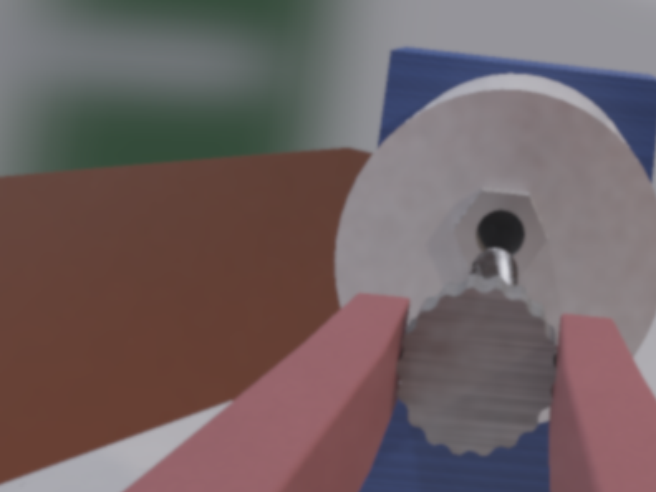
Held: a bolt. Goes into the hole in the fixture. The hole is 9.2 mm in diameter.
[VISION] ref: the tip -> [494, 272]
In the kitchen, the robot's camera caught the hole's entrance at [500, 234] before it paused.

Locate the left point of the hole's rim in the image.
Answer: [475, 235]

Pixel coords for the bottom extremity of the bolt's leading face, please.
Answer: [494, 296]

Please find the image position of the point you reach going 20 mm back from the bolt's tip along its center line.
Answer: [487, 313]

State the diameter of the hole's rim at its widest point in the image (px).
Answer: 51 px

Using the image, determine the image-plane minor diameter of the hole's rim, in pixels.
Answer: 49 px

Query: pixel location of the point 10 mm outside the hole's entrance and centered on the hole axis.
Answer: [497, 248]

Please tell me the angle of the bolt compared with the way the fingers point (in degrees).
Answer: 1°

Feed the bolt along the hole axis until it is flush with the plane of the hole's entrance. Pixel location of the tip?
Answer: [500, 241]

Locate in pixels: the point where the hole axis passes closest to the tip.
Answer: [494, 265]

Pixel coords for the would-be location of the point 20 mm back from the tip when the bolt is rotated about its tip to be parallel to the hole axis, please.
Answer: [486, 312]

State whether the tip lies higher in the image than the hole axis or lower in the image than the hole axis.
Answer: Lower

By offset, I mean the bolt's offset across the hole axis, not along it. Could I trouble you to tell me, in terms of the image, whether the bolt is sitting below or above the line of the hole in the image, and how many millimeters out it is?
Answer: Below, 1 mm

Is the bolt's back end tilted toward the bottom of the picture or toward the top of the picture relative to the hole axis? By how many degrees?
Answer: 0°
